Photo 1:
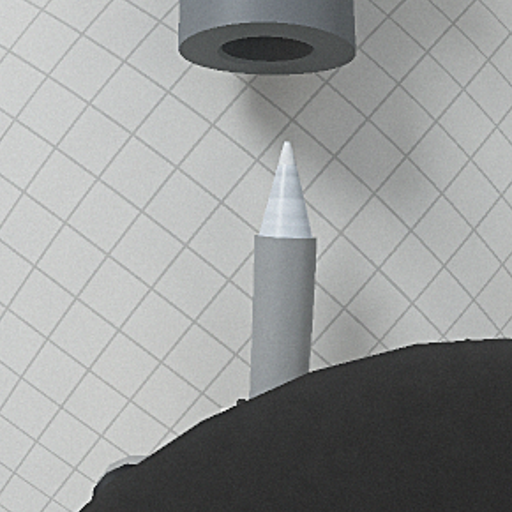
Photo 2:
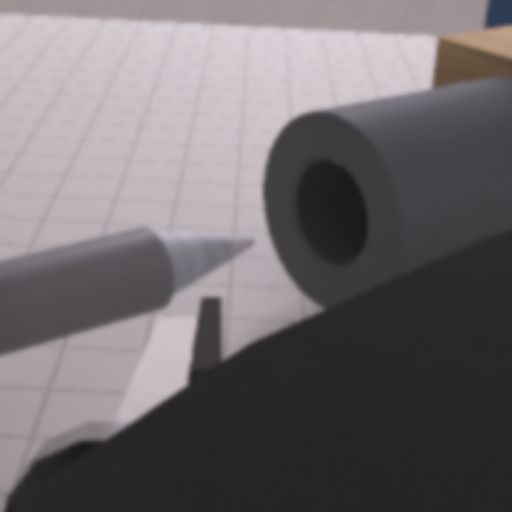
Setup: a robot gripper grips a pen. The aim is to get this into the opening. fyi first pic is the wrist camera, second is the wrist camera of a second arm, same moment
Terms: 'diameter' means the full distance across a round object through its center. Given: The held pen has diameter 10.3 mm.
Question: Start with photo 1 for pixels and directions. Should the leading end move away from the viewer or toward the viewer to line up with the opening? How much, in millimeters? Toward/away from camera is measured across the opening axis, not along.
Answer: 0.1 mm away
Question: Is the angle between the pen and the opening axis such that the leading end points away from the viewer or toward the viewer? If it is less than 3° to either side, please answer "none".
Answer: none
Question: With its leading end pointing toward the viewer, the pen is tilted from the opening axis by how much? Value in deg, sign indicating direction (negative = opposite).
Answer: 0
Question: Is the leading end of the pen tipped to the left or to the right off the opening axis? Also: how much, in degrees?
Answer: 0°
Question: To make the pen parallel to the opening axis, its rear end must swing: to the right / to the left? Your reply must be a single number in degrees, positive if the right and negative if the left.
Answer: 0
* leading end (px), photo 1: (287, 142)
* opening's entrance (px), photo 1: (267, 52)
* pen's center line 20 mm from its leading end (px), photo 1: (284, 262)
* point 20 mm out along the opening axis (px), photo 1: (267, 167)
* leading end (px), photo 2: (252, 241)
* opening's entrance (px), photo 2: (327, 214)
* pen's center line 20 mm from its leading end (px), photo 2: (119, 276)
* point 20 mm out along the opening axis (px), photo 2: (210, 244)
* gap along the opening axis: 15.6 mm
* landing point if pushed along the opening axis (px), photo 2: (342, 217)
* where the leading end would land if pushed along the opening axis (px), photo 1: (286, 52)
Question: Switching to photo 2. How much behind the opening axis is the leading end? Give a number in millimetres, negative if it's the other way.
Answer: -3.0
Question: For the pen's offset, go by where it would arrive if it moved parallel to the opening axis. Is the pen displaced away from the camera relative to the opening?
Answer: No
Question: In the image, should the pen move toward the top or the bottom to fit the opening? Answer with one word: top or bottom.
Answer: top
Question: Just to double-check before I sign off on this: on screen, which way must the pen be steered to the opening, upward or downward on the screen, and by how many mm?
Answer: Upward, 1.0 mm
